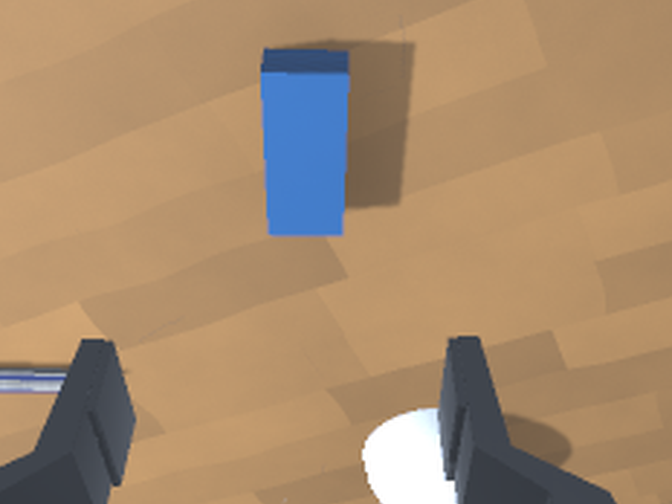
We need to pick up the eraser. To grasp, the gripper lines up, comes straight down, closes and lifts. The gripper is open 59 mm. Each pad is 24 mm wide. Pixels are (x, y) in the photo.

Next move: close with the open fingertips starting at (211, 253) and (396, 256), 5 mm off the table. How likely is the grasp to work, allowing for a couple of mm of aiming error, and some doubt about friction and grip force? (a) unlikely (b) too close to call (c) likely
a
